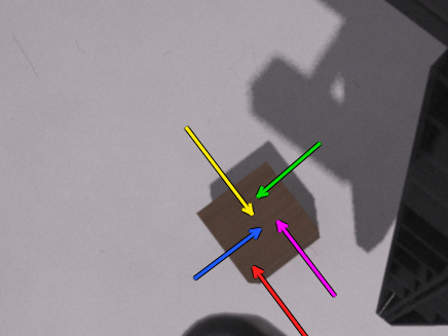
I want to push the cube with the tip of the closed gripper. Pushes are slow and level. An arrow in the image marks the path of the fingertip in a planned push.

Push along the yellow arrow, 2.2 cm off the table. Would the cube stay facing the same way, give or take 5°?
Yes
